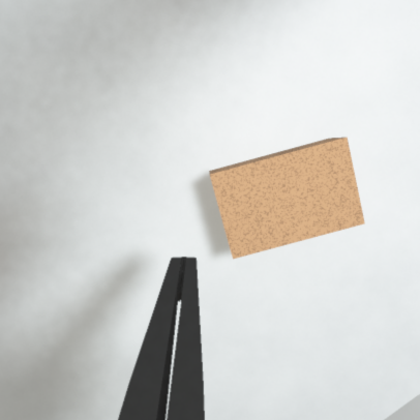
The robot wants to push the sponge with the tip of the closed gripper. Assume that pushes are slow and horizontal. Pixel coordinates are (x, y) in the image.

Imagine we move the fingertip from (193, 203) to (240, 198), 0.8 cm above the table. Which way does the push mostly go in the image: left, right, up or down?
right

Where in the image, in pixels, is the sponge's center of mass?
(283, 195)

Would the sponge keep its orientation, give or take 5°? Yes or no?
Yes
